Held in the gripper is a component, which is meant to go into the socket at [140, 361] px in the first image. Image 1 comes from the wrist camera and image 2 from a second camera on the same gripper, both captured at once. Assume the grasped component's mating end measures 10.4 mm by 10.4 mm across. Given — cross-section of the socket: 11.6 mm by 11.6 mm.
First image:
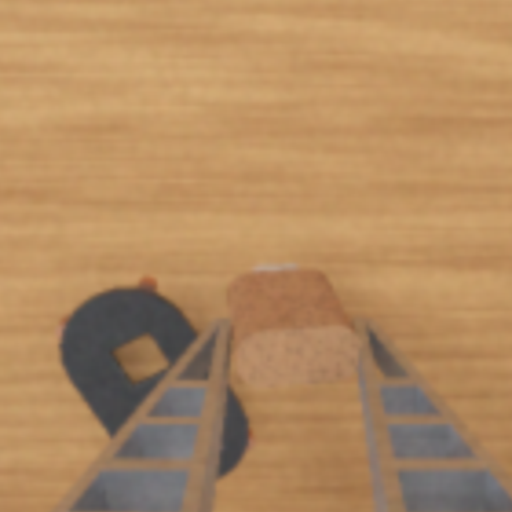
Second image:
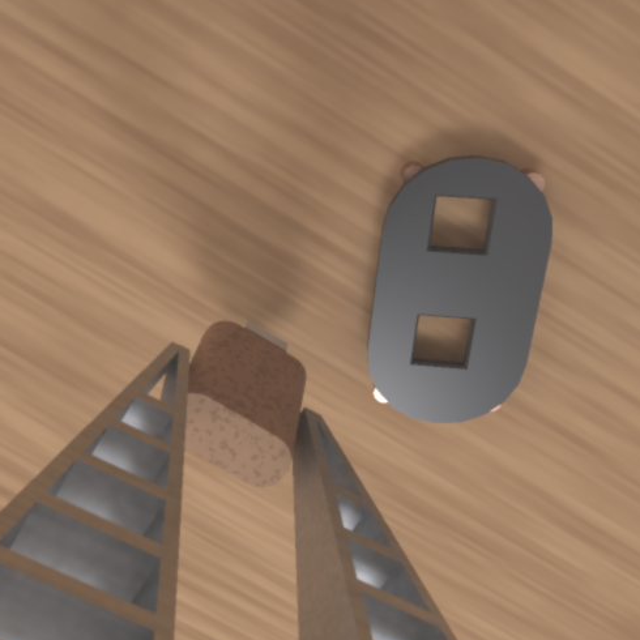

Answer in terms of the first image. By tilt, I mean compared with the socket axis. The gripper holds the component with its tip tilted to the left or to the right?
The tip is tilted to the left.

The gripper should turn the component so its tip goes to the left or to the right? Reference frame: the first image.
So the tip goes to the right.

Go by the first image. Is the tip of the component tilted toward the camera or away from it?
away

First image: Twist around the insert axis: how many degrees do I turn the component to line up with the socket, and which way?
26°, counterclockwise

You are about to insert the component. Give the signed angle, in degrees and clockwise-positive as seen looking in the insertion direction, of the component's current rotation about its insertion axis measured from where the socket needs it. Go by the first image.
+26°

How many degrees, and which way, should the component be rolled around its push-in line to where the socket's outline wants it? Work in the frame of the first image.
26° counterclockwise.

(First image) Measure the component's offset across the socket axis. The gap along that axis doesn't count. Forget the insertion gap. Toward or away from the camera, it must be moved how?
Away from the camera

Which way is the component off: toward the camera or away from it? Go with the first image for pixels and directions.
Toward the camera, 26.2 mm.

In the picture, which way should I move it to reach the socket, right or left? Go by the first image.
left

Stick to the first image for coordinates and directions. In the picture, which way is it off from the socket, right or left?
right
